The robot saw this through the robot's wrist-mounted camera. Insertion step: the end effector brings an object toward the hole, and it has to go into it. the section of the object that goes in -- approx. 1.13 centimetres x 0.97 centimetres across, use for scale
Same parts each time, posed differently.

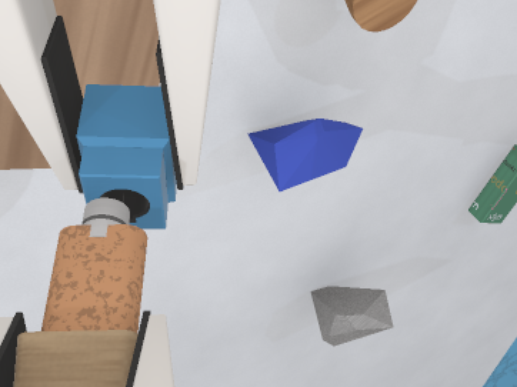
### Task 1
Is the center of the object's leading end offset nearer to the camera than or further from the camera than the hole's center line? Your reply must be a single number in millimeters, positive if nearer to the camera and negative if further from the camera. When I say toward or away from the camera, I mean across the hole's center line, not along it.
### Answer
-2.1
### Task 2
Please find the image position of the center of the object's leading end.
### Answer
(107, 210)
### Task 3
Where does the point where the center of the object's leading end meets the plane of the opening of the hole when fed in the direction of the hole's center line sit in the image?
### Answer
(108, 207)

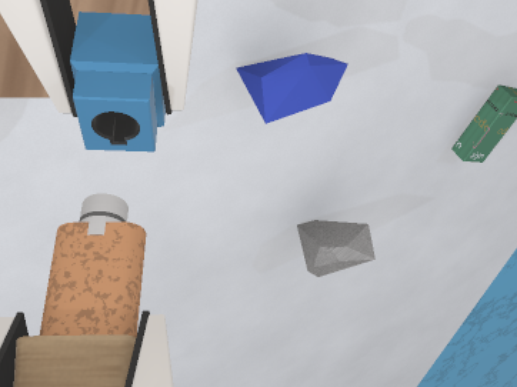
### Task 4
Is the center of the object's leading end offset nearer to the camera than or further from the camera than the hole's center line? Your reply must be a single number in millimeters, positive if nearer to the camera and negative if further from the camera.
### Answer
-0.1
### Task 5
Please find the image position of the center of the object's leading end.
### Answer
(105, 205)
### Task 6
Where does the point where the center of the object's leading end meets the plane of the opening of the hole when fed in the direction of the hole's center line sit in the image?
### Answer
(115, 127)

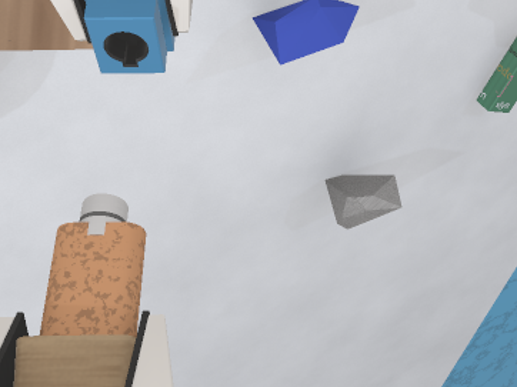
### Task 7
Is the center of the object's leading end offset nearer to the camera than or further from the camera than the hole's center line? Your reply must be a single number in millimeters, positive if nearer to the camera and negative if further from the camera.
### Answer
0.0
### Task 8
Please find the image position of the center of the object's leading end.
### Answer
(105, 205)
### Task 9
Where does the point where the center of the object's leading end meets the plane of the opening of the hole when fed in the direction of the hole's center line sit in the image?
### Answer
(126, 47)

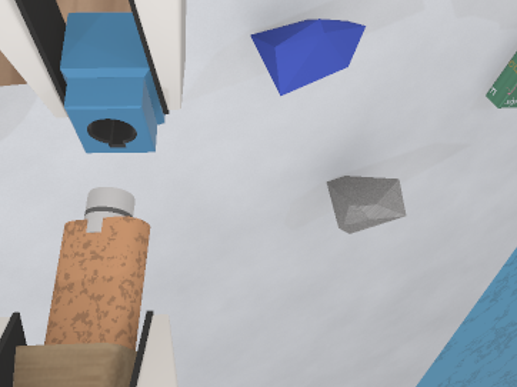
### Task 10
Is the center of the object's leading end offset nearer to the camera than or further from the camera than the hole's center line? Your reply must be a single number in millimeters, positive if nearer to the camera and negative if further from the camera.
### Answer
5.0
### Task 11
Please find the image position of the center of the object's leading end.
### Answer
(111, 195)
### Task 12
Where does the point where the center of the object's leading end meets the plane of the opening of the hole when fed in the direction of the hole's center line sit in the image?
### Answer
(119, 121)

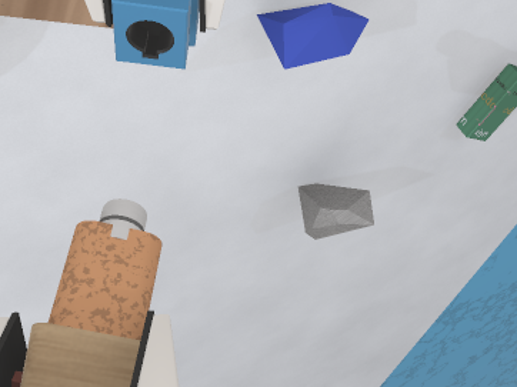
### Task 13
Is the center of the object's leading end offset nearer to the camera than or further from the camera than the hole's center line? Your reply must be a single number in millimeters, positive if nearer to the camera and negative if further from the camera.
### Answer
-13.8
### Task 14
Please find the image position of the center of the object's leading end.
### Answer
(125, 211)
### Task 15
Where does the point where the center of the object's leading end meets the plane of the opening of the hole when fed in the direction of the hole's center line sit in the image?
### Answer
(148, 76)

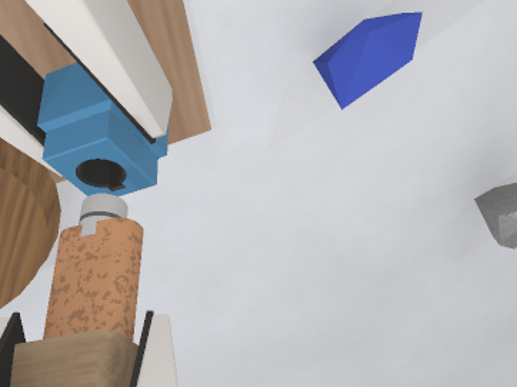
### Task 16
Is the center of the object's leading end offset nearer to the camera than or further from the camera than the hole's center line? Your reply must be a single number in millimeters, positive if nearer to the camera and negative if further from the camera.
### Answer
1.3
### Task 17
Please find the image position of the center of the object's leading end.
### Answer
(105, 205)
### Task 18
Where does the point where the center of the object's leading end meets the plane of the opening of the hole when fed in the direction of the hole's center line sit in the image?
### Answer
(108, 171)

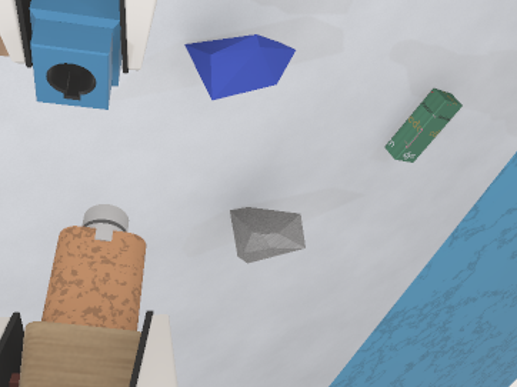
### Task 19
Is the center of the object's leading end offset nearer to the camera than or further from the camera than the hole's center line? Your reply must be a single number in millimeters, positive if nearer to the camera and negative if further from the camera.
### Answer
-9.1
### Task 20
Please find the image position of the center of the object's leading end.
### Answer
(106, 217)
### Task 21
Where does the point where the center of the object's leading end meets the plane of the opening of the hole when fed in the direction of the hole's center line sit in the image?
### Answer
(120, 113)

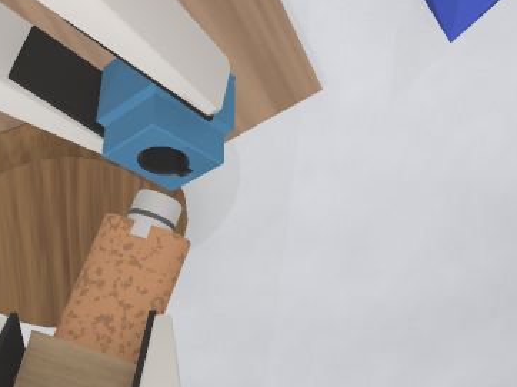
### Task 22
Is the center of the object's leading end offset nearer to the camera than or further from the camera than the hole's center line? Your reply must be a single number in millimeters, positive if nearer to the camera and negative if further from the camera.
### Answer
0.1
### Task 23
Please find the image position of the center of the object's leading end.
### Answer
(160, 199)
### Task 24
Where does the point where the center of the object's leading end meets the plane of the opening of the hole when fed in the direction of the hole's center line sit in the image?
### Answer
(163, 160)
